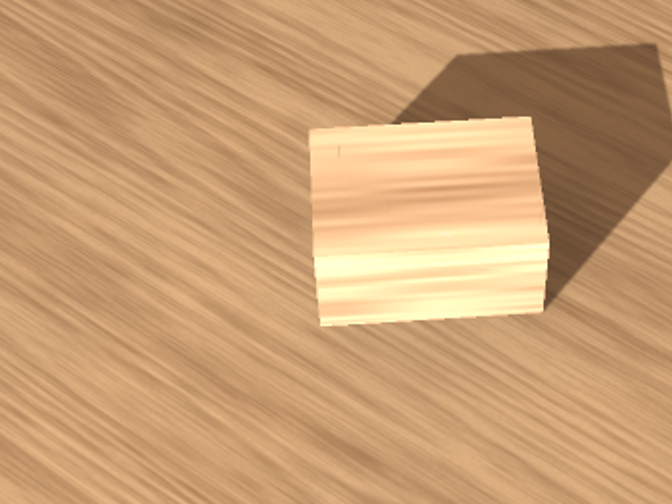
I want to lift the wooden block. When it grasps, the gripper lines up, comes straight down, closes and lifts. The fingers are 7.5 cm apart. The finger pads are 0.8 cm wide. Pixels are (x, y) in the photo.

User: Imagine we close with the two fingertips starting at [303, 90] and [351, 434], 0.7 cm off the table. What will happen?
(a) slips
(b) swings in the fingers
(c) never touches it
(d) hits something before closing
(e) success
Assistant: e
